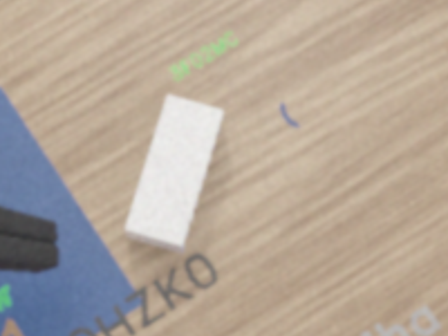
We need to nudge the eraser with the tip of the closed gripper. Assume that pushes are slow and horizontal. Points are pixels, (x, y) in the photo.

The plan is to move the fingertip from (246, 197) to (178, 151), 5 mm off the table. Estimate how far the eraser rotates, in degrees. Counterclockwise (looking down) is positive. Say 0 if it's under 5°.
22
